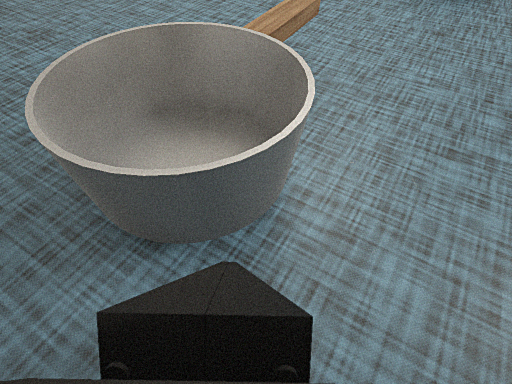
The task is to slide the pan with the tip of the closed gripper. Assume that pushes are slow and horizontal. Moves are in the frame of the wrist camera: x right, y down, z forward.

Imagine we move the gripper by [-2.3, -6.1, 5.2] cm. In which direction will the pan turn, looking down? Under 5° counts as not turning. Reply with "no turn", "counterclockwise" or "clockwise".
no turn

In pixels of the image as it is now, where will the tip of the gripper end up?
[196, 150]

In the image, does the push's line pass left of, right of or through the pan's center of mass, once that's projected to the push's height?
Through it

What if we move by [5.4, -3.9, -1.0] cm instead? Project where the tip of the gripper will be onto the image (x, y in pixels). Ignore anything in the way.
[364, 185]

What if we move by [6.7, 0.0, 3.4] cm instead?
[361, 261]

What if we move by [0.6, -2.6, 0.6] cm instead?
[244, 216]
